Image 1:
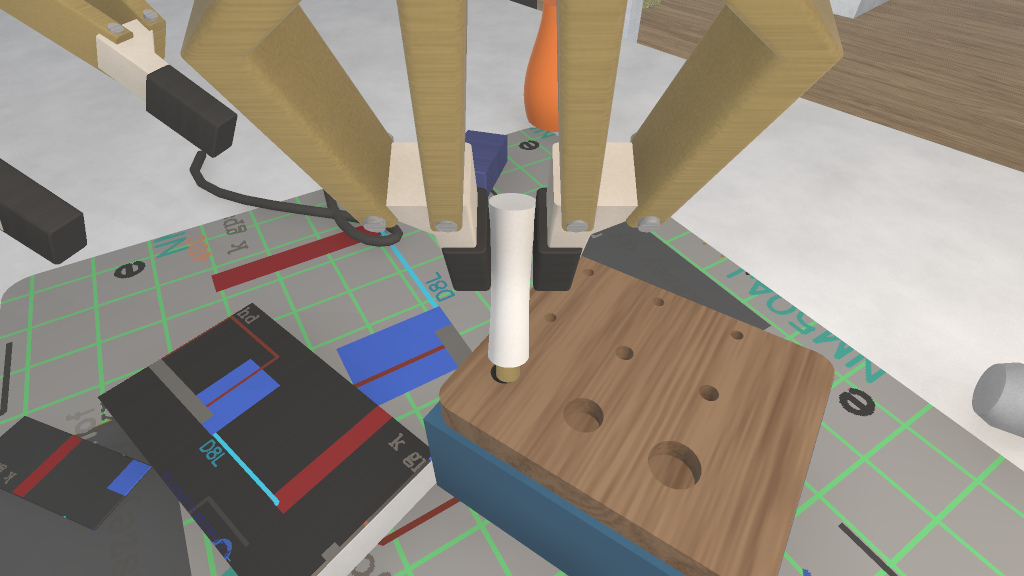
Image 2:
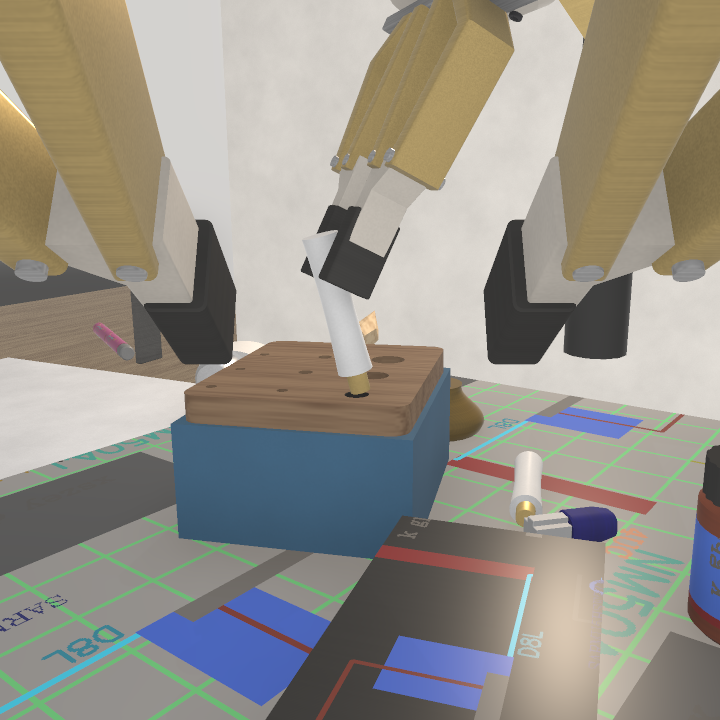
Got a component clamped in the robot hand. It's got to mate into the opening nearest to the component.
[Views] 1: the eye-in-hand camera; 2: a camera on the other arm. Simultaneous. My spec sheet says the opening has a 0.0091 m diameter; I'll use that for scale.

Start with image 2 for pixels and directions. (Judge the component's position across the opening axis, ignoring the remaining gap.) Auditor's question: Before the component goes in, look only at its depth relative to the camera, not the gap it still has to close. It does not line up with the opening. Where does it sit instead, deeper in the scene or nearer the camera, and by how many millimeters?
Deeper in the scene, 2 mm
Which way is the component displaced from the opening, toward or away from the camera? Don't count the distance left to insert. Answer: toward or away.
away
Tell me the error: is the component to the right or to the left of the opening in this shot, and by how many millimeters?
To the right, 2 millimeters
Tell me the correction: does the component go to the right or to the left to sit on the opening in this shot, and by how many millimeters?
To the left, 2 millimeters
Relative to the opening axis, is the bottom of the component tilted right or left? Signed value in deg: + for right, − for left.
13
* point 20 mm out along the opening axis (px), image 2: [356, 343]
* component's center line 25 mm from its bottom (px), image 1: [509, 312]
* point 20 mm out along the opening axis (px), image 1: [504, 333]
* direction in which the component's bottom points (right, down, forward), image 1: [-0.03, 0.86, 0.50]
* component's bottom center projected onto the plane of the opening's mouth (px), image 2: [360, 393]
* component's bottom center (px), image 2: [360, 390]
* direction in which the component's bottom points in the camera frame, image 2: [0.24, 0.93, 0.27]
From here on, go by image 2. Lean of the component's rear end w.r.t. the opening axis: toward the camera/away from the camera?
toward
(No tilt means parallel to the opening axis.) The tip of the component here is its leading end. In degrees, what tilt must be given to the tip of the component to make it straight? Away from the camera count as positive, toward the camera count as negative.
-3°
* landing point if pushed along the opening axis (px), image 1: [507, 376]
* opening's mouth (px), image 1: [504, 371]
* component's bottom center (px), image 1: [507, 374]
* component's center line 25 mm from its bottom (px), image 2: [344, 330]
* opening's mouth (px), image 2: [356, 394]
